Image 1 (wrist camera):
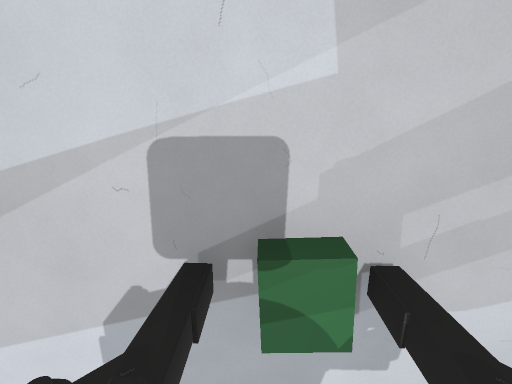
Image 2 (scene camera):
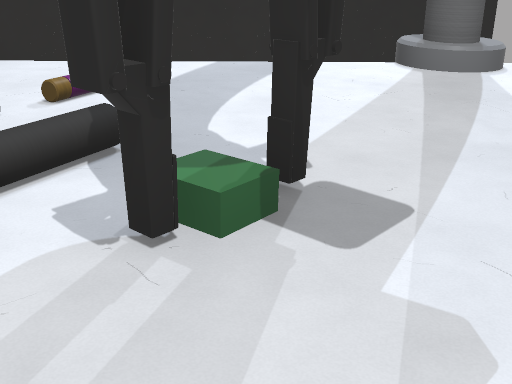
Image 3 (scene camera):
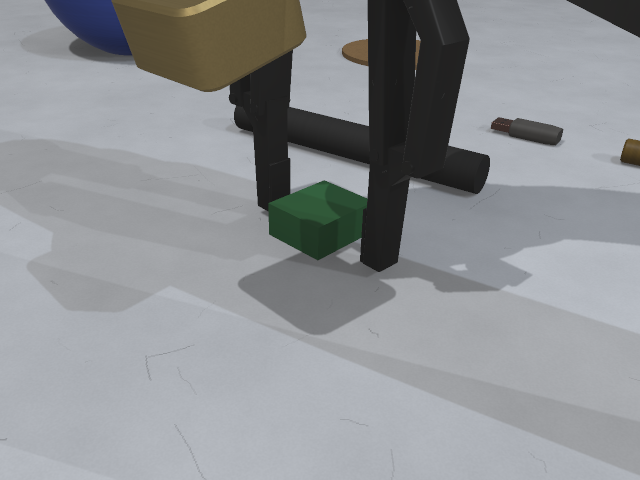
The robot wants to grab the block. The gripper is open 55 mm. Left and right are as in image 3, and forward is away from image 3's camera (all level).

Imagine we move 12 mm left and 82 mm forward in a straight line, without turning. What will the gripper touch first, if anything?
The block
